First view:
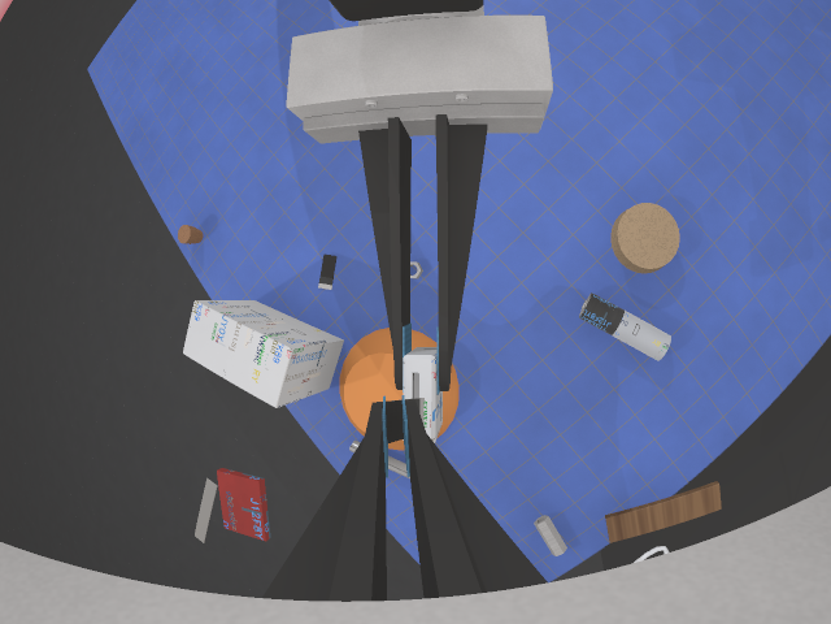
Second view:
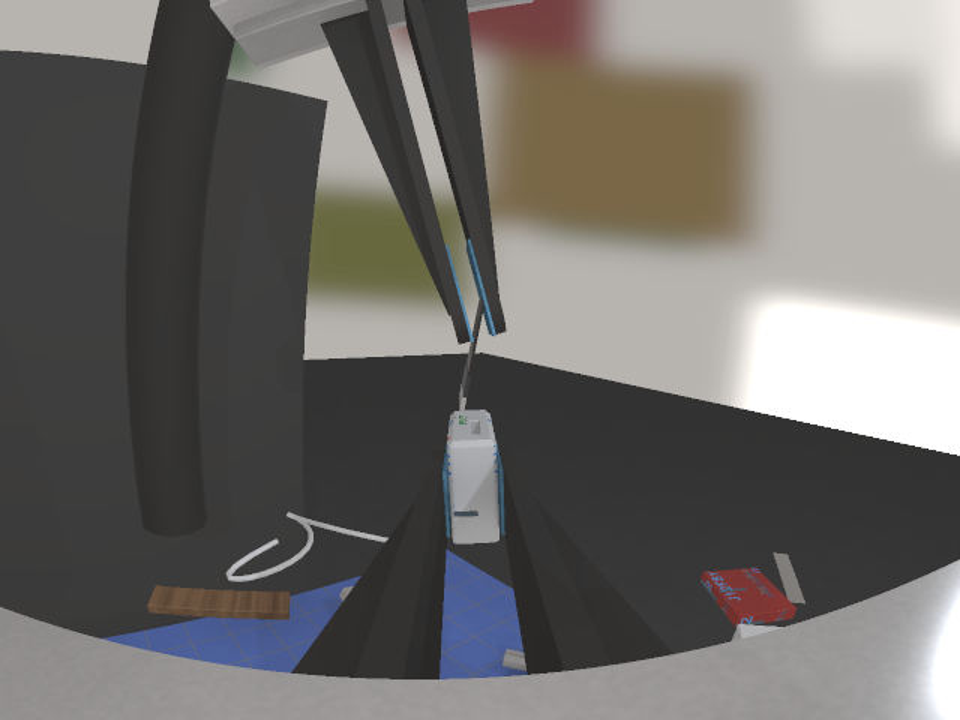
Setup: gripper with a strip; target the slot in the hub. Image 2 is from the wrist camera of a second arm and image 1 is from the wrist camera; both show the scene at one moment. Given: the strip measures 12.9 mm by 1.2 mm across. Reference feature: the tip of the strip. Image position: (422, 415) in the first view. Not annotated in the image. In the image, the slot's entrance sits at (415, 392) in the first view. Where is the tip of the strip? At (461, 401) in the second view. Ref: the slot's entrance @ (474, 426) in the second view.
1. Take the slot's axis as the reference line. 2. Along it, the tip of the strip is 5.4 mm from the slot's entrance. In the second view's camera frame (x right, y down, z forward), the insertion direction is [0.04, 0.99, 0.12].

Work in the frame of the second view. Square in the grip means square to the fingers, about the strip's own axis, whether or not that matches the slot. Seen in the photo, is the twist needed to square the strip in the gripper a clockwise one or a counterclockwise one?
It's a counterclockwise twist.

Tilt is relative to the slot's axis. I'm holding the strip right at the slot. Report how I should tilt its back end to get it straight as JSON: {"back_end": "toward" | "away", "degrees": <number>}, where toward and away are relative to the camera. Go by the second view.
{"back_end": "away", "degrees": 10}

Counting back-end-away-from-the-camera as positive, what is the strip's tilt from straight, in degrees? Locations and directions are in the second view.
-10 degrees

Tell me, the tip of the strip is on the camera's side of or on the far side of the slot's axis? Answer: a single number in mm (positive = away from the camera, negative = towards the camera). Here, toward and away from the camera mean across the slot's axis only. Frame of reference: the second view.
+7.4

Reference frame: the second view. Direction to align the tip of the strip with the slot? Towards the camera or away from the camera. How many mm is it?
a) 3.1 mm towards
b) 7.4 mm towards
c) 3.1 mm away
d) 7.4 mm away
b

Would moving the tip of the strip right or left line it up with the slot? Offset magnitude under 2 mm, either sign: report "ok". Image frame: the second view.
right

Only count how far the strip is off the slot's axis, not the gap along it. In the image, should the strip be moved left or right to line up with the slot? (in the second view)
Right

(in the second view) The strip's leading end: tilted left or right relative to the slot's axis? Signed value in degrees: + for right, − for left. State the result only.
-13

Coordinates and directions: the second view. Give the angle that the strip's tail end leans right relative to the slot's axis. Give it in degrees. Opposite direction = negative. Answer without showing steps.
+13

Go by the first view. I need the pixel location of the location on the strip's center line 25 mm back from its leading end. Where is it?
(392, 421)

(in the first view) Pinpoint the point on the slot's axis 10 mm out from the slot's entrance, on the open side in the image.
(411, 398)

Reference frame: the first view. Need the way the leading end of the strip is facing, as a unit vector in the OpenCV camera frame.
[0.37, 0.16, 0.92]

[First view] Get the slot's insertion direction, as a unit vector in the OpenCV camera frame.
[0.15, -0.02, 0.99]

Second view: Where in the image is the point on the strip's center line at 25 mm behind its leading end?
(478, 316)

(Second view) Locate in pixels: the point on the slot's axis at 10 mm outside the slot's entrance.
(473, 390)

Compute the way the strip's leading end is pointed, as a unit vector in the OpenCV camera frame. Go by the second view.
[-0.19, 0.94, 0.28]

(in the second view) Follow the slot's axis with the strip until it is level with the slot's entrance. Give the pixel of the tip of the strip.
(462, 420)

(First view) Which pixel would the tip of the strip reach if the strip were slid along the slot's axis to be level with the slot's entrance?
(424, 411)

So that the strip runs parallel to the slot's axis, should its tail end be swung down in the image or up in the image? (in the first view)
down

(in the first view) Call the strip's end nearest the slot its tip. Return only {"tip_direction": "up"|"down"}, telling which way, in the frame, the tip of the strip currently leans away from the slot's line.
{"tip_direction": "down"}
